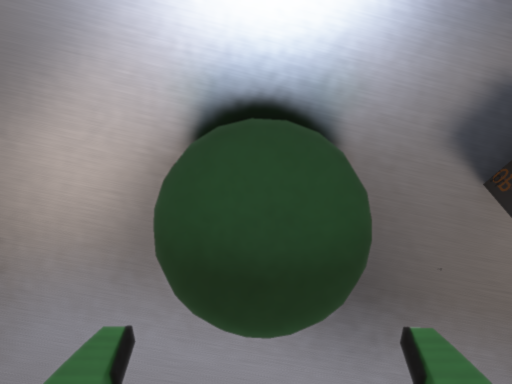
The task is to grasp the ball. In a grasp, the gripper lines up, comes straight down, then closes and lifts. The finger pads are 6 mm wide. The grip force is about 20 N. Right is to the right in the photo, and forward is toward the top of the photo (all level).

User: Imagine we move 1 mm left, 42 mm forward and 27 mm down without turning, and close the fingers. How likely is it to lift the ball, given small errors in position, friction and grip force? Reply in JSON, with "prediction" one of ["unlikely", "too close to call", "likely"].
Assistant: {"prediction": "unlikely"}
